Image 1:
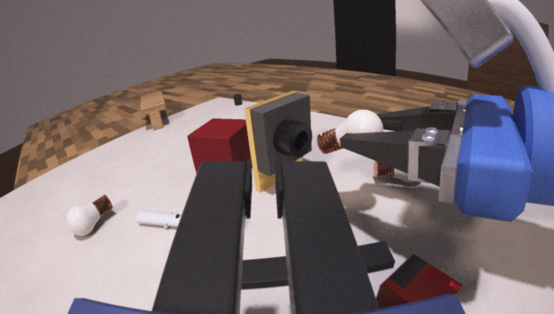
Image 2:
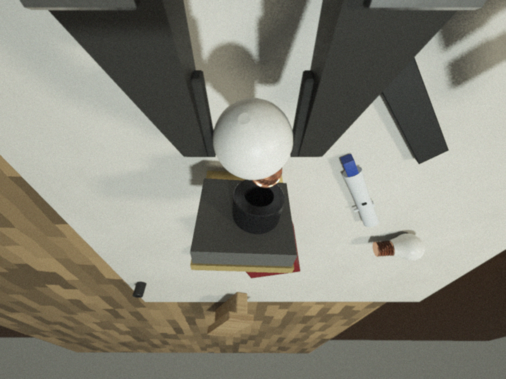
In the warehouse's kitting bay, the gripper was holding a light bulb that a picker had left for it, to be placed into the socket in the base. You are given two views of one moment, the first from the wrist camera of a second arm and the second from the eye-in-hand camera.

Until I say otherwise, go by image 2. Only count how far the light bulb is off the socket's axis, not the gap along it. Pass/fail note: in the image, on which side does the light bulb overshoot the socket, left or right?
Right
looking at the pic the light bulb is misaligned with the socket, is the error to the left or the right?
to the right
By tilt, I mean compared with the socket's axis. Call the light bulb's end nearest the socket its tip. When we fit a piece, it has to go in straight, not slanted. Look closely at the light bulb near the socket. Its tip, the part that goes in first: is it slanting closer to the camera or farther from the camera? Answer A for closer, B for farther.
B
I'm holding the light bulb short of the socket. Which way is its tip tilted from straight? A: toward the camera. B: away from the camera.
B
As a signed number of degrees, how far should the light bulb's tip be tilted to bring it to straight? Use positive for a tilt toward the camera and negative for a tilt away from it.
+29°
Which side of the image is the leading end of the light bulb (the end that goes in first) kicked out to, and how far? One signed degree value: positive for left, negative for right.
-11°
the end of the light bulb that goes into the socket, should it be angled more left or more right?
left
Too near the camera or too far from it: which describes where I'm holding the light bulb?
Too near the camera.
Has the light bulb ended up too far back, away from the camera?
No
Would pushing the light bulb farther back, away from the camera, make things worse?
No
